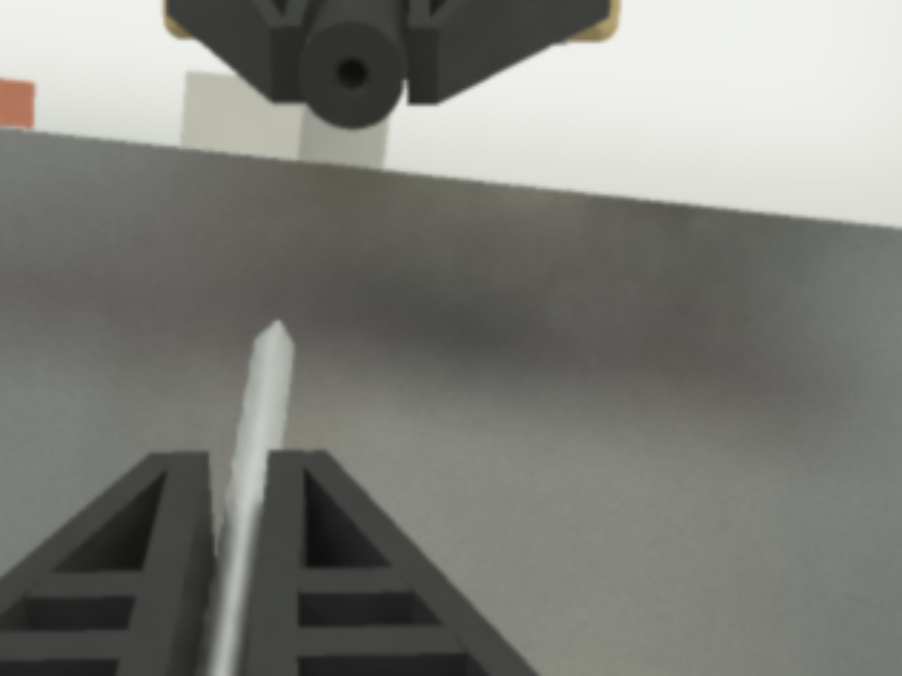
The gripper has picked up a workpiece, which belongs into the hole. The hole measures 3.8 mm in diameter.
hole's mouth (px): (351, 76)
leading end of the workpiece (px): (277, 323)
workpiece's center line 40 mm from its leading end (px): (237, 587)
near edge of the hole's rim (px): (355, 62)
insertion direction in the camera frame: [0.08, -0.53, 0.84]
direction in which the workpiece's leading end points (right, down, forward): [0.03, -0.53, 0.85]
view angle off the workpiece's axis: 26°
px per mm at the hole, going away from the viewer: 7.8
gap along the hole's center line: 69.9 mm
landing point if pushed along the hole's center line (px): (339, 86)

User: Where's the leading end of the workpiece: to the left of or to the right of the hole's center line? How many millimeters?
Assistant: left, 1.3 mm

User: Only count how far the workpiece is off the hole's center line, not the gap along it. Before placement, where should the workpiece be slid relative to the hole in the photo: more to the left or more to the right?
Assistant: It should be slid more to the right.

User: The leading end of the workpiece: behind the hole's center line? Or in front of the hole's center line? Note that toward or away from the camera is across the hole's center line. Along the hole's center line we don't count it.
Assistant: behind

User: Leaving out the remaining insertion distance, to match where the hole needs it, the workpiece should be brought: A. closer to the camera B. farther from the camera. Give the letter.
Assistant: A

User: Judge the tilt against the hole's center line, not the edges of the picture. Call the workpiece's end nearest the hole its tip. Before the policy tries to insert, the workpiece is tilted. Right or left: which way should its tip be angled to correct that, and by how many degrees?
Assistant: Right, 3 degrees

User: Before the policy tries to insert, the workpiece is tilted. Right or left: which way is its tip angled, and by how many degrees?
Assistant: Left, 3 degrees

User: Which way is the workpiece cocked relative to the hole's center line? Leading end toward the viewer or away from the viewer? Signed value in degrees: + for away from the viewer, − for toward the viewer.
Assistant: 1
